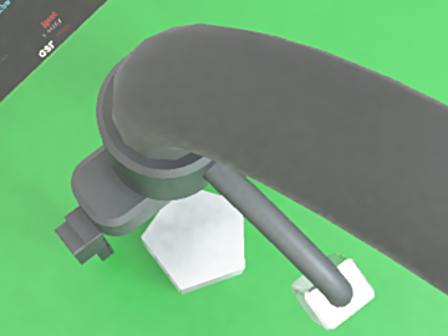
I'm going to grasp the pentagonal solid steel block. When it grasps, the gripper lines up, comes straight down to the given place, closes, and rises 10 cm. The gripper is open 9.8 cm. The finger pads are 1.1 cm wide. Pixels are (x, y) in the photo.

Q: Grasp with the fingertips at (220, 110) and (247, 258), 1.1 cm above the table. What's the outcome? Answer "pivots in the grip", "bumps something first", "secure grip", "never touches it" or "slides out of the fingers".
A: bumps something first
